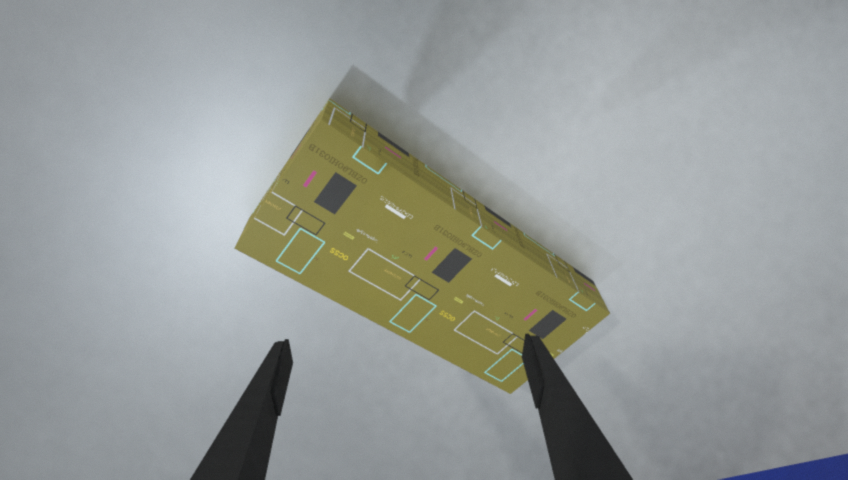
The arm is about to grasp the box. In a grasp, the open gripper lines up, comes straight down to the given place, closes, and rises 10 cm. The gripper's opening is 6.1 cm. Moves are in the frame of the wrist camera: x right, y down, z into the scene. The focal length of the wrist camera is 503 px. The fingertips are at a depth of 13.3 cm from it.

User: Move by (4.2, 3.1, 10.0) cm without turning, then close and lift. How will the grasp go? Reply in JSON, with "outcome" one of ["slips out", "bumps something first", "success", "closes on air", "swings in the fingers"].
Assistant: {"outcome": "slips out"}

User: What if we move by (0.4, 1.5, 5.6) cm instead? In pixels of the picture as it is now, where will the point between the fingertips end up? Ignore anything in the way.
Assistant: (422, 356)

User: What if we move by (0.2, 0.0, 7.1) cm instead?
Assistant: (418, 310)

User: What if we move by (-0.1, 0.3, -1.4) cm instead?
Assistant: (404, 375)

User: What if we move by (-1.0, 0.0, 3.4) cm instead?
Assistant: (380, 326)

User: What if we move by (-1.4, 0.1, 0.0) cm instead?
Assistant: (354, 352)

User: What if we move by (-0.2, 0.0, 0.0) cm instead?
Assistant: (399, 347)

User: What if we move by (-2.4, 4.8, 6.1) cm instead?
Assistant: (350, 438)

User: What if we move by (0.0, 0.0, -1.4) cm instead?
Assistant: (406, 360)
